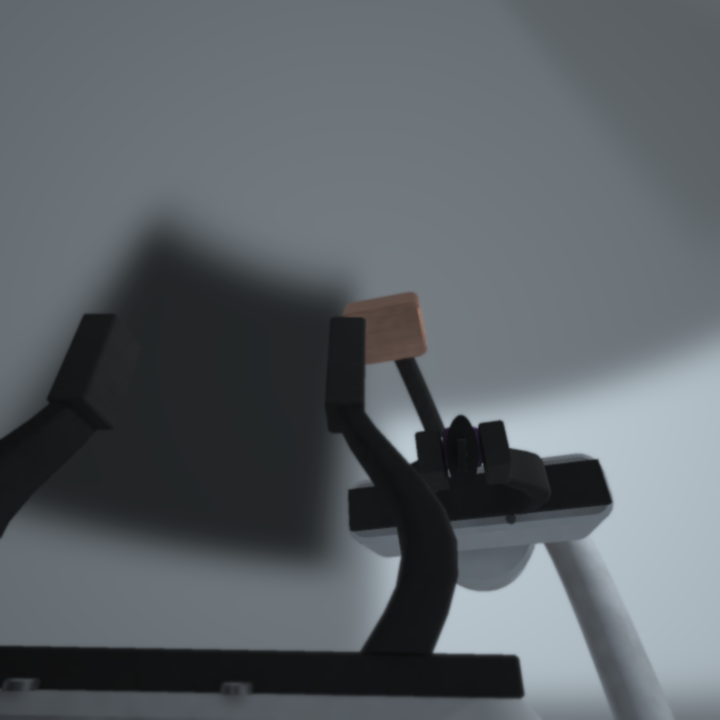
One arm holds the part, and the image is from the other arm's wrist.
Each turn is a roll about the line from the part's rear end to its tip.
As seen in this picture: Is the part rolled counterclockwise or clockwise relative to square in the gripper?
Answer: clockwise

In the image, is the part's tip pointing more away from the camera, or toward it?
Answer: toward
